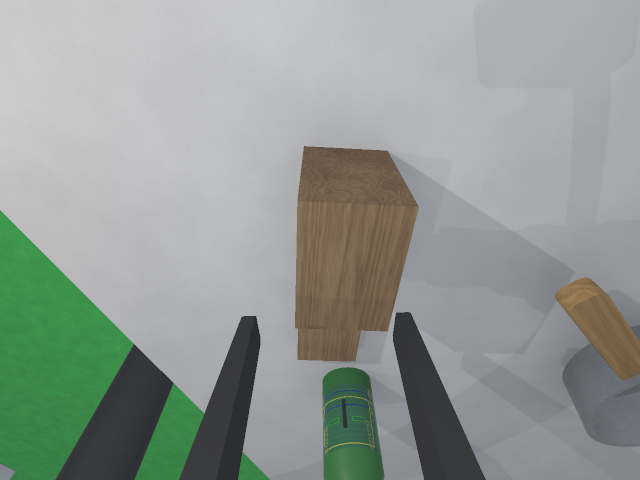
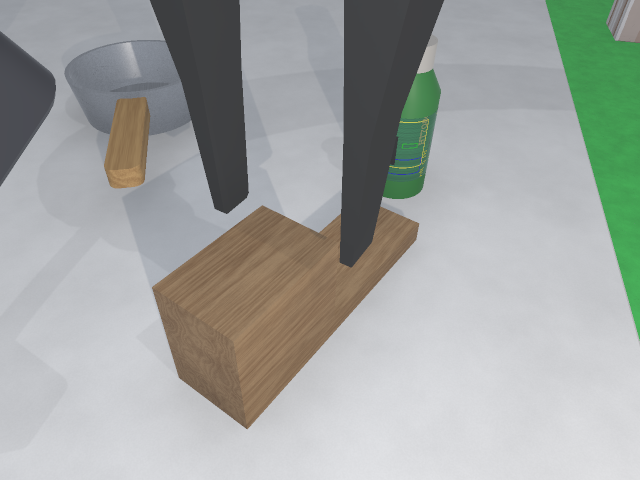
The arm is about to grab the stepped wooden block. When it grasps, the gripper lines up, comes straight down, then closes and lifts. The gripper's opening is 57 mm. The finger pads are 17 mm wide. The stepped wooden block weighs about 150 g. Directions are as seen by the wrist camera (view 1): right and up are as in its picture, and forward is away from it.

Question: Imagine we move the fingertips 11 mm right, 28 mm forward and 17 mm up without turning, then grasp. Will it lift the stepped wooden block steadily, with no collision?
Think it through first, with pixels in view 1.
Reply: Open fingertips: (291, 278) and (403, 275)
Their height above the table: 45 mm
Way in: clear.
The fingers overlap it by 20 mm from their tips.
Width at the pads: 45 mm
Once gripped, the pads press on it about 5° from head-on.
Weight: about 150 g
Center of mass: (339, 256), 1 mm horizontally from the middle of where it's gripped
The pads can hold that.
Answer: Yes.
